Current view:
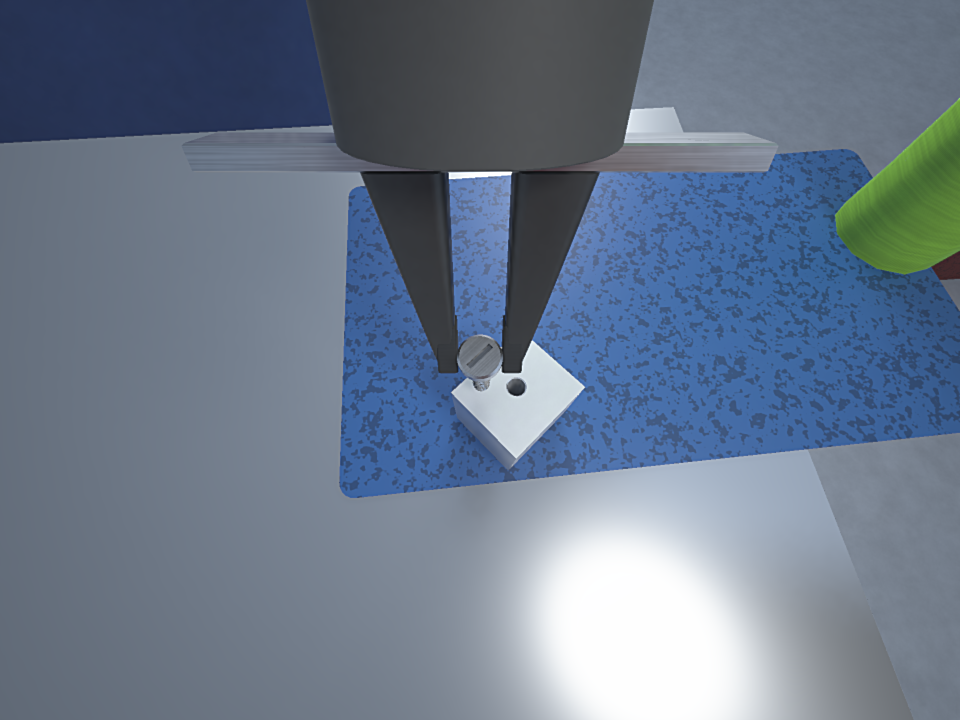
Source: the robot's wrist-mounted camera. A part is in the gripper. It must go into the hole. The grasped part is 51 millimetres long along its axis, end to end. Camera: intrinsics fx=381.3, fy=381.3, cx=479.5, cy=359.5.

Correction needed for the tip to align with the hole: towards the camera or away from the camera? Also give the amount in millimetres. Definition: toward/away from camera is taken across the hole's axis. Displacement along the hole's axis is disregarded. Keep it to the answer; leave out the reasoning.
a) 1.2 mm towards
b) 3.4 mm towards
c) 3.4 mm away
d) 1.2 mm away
c
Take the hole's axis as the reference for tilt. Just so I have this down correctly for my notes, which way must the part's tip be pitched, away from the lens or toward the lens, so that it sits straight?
Toward
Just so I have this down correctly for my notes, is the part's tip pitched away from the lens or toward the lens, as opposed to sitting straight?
Away
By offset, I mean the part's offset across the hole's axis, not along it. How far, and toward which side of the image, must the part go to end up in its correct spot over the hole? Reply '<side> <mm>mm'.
right 16.4mm
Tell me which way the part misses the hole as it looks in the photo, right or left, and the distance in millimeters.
Left, 16.4 millimeters
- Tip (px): [481, 383]
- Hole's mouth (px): [516, 386]
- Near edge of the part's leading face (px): [480, 391]
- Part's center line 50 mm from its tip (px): [479, 356]
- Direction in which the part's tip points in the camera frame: [0.01, 0.23, 0.97]
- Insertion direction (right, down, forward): [0.00, 0.37, 0.93]
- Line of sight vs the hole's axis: 19°
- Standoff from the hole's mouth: 7.9 mm
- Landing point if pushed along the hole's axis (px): [481, 388]
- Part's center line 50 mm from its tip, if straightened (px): [481, 336]
